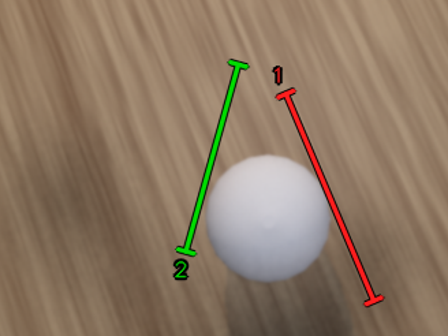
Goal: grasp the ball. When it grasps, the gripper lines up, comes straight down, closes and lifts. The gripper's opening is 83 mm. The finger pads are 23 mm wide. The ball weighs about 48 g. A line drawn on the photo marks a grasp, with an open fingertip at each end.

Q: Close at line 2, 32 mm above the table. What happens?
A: A finger catches its edge, and pushes it aside.
